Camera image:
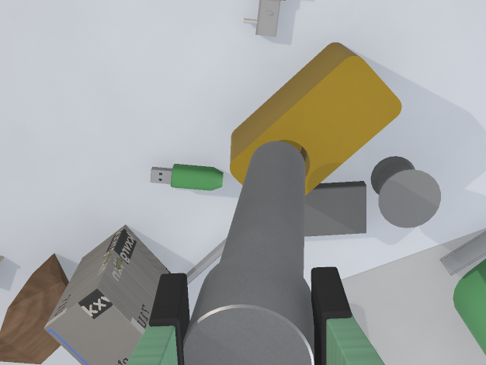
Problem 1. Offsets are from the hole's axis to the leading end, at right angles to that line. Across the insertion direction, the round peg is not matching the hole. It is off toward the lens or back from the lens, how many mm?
Toward the lens, 7.4 mm.
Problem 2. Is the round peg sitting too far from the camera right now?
No
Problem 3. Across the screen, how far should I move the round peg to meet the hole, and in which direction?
3.4 mm to the right
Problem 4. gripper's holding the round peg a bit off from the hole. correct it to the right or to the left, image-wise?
to the right
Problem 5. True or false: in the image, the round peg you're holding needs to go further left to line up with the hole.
False
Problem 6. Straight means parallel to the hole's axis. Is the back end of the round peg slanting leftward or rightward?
It slants leftward.
